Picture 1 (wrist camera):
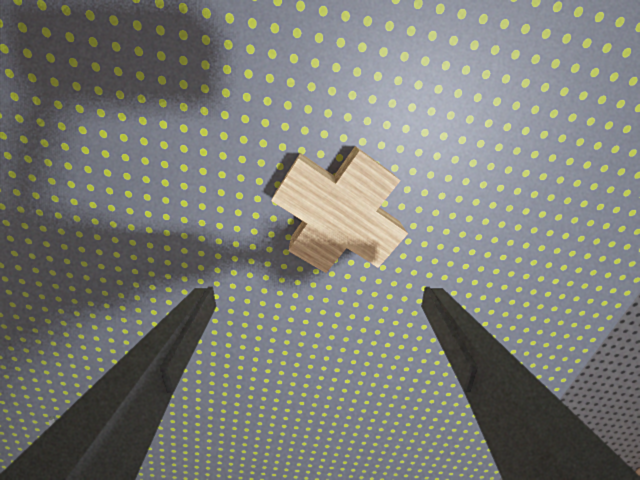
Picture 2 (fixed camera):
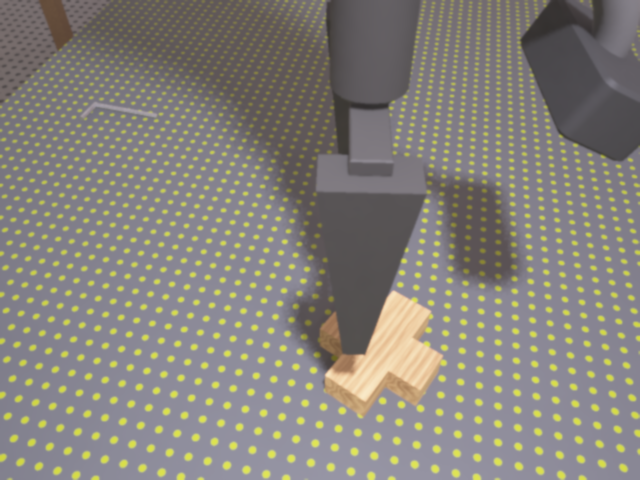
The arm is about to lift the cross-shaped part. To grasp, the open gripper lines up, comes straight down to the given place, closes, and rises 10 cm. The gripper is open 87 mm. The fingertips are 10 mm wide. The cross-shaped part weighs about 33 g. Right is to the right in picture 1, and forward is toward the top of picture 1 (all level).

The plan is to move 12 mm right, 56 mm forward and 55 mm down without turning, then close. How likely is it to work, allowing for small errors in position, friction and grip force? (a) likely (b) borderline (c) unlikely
c

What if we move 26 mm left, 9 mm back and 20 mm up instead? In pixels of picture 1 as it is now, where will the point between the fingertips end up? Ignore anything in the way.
[249, 346]

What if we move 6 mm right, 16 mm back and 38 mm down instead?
[330, 279]
